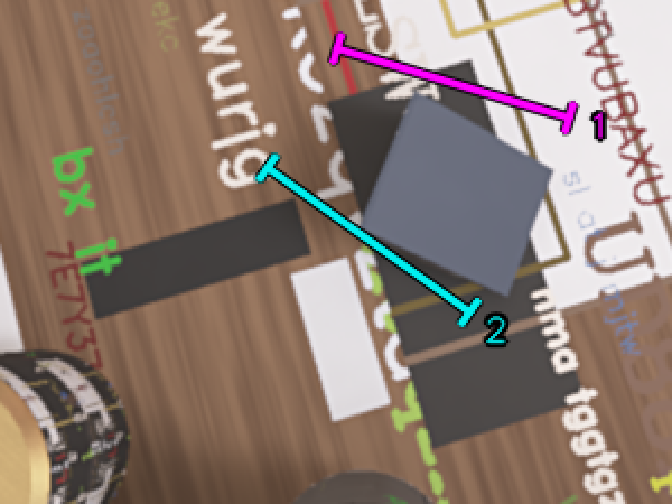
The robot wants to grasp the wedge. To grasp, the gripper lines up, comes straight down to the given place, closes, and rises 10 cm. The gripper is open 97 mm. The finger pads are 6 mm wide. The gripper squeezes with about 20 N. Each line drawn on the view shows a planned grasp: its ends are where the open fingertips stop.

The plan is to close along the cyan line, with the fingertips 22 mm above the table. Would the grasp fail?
Yes.
